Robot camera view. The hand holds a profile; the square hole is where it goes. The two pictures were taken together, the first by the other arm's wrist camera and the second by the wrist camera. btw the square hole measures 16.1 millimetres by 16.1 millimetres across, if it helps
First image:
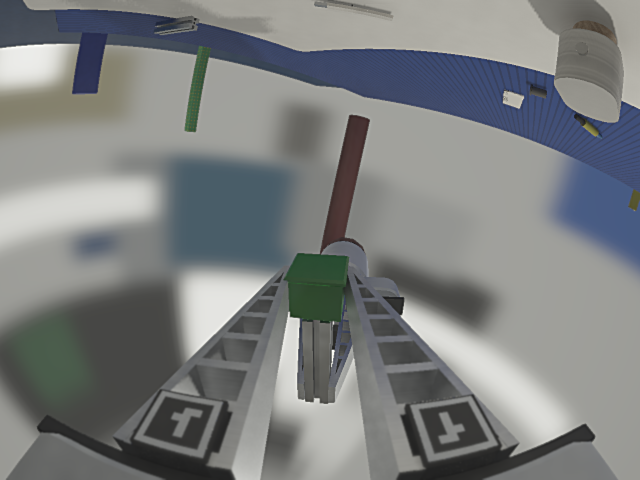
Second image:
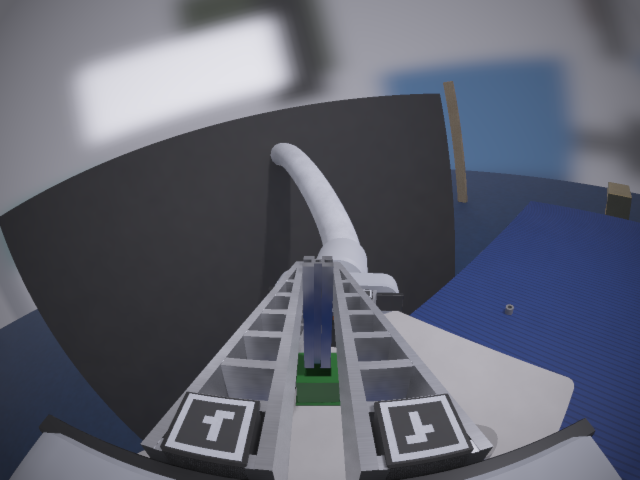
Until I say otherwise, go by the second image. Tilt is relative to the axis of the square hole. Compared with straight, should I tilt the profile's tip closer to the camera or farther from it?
Farther from the camera.

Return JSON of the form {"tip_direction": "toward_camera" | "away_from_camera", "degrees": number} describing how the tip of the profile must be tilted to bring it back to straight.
{"tip_direction": "away_from_camera", "degrees": 6}

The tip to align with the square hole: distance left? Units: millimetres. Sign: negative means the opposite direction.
0

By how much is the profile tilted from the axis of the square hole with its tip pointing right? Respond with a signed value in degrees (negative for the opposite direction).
-1
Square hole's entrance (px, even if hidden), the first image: (318, 305)
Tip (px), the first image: (318, 315)
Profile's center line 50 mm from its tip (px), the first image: (318, 380)
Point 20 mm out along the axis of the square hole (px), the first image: (318, 333)
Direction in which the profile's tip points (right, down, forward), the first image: [0.00, -0.96, -0.27]
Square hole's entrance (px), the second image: (318, 366)
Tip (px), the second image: (317, 359)
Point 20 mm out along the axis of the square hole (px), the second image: (317, 344)
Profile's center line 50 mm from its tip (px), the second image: (317, 286)
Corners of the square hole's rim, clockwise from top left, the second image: (305, 357), (330, 357), (331, 376), (304, 376)
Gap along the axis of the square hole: 6 mm
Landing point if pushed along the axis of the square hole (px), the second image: (317, 366)
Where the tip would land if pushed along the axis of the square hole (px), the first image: (318, 306)
